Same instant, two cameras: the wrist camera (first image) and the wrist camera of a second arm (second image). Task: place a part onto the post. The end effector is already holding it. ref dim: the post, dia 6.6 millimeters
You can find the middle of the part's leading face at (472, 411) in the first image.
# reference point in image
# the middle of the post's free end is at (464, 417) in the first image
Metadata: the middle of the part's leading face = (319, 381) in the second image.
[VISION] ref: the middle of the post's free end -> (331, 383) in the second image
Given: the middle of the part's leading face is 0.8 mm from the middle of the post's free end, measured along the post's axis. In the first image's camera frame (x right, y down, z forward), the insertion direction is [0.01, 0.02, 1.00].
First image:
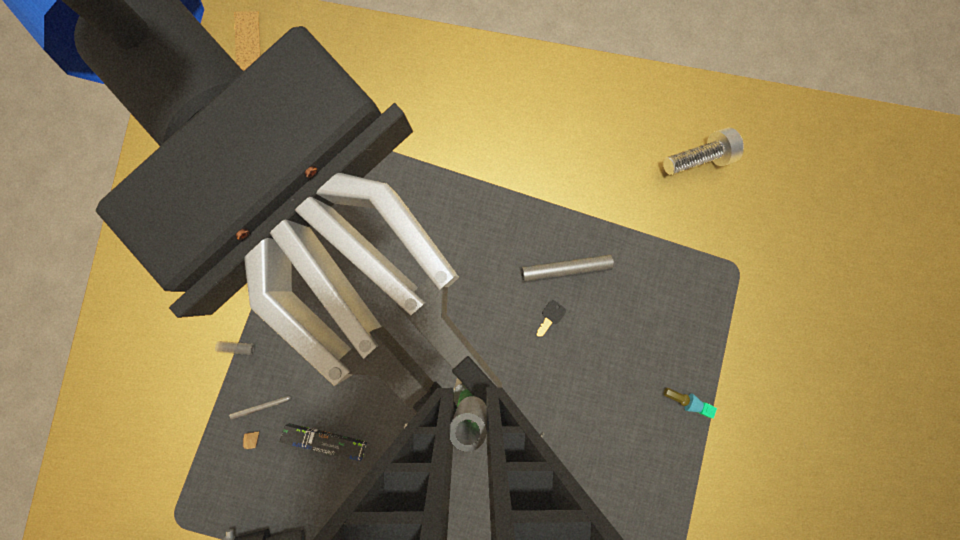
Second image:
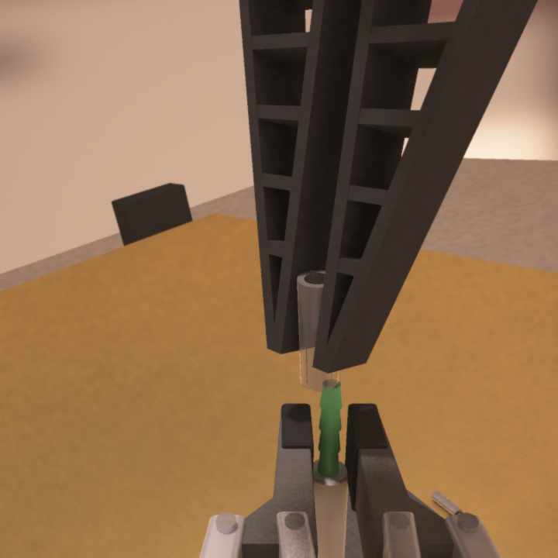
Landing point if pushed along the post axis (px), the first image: (472, 411)
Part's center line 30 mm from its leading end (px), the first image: (467, 430)
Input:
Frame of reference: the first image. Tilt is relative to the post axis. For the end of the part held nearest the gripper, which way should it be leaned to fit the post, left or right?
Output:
right
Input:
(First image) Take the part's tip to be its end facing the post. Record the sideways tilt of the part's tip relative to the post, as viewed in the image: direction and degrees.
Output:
Right, 1.6°
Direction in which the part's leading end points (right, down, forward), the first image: [0.03, 0.11, 0.99]
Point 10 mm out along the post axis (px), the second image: (332, 352)
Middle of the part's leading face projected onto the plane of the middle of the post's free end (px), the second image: (319, 383)
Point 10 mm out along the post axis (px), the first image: (463, 426)
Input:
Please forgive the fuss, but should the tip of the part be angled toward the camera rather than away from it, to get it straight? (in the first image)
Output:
Yes
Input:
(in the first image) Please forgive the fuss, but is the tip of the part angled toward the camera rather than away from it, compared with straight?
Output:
No
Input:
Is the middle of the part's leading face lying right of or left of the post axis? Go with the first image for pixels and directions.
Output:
Right
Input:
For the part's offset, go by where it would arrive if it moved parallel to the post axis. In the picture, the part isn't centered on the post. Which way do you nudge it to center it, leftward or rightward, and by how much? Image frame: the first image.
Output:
Leftward, 2.4 mm
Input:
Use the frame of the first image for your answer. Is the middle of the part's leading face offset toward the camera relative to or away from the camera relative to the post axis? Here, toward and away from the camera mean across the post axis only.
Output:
Toward
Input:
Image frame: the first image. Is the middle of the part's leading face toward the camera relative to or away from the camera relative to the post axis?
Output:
Toward
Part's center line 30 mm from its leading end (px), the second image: (317, 284)
